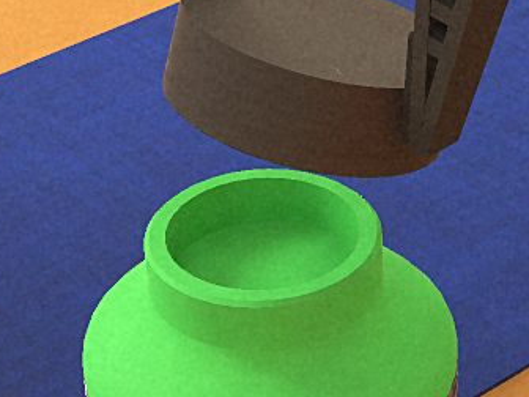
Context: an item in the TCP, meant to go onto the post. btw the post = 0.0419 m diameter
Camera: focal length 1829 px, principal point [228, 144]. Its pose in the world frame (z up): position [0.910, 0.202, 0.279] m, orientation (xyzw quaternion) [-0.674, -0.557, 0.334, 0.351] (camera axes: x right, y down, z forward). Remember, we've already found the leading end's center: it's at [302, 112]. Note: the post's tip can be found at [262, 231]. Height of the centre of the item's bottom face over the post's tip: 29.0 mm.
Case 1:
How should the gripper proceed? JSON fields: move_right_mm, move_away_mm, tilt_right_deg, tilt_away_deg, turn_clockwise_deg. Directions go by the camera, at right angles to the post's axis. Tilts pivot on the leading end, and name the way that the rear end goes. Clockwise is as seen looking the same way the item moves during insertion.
{"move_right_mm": -7.7, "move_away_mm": 8.6, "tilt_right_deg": -16, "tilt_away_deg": -8, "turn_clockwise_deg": 0}
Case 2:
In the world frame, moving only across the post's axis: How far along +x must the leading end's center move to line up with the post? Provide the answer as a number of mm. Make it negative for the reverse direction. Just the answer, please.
-10
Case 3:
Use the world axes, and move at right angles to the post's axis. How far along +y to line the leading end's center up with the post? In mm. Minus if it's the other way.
-6
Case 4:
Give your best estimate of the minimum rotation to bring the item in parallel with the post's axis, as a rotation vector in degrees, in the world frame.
[17, 6, 0]
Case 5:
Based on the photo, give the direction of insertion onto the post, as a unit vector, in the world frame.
[0.00, 0.00, -1.00]
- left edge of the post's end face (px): [148, 237]
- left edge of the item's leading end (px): [162, 84]
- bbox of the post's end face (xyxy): [148, 169, 377, 300]
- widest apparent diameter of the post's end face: 228 px
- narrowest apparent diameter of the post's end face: 131 px
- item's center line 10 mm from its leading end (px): [316, 56]
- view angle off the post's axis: 55 degrees
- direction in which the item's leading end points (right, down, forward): [-0.21, 0.89, 0.39]
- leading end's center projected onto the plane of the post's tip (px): [308, 257]
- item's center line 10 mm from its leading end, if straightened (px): [299, 59]
